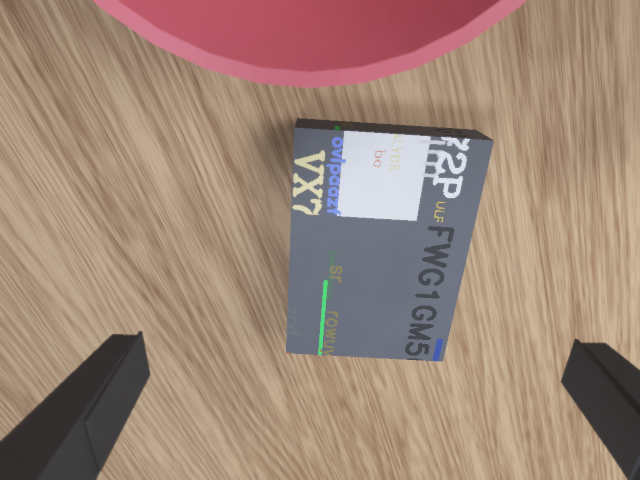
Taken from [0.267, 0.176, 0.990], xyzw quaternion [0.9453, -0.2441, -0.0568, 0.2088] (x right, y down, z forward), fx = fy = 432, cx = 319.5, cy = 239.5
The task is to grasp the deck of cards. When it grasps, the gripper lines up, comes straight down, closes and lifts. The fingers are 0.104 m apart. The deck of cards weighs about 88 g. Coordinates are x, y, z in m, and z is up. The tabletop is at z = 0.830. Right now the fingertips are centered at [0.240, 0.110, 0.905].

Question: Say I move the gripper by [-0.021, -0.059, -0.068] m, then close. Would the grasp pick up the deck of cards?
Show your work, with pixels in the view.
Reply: Open fingertips: [248, 362] and [479, 366]
Their height above the table: 0.007 m
Way in: clear.
Between the pads: nothing. They close 0.005 m to the side of it.
Answer: No
